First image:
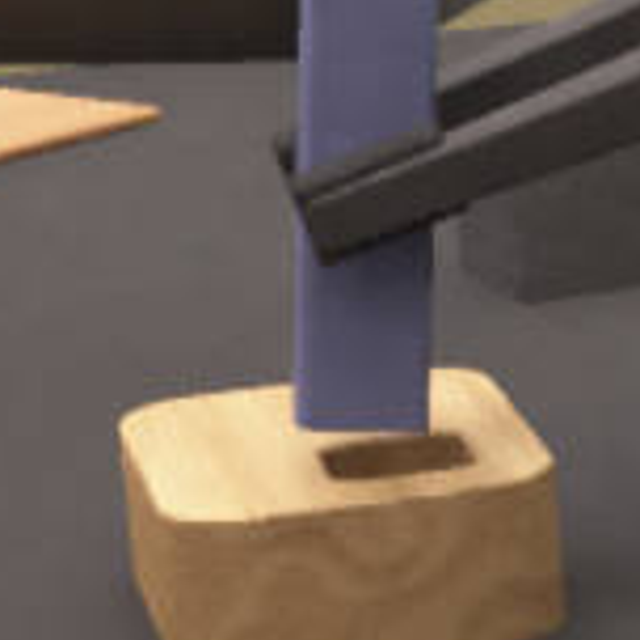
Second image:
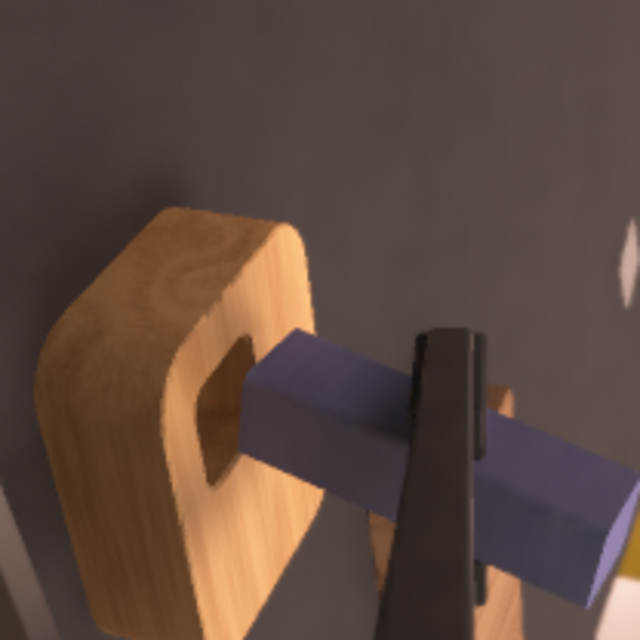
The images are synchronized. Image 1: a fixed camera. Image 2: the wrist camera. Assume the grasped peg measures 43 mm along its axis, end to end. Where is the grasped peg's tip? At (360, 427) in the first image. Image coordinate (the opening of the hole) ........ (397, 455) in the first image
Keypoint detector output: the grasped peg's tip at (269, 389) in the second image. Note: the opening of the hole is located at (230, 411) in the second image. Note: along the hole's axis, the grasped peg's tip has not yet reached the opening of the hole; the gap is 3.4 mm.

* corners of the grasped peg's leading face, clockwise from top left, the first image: (291, 422), (418, 423), (431, 432), (300, 431)
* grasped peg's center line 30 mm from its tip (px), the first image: (366, 104)
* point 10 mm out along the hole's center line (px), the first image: (388, 351)
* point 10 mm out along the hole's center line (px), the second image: (311, 426)
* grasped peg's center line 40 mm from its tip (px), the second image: (585, 528)
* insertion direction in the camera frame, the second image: [-0.96, -0.15, 0.24]
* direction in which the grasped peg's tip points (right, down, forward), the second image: [-0.90, -0.36, 0.24]
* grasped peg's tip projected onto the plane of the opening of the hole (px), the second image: (242, 385)
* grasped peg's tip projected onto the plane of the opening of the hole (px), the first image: (363, 462)

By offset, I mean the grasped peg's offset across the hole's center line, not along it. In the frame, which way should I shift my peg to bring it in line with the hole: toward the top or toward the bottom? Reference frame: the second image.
bottom

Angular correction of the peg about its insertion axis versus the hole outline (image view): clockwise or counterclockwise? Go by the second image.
counterclockwise

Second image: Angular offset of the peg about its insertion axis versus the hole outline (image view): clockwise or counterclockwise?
clockwise

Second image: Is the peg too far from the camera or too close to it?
Too far from the camera, by 2 mm.

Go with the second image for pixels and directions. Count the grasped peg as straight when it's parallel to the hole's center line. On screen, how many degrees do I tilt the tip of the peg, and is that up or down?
13°, down

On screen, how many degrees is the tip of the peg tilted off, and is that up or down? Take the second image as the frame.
13°, up
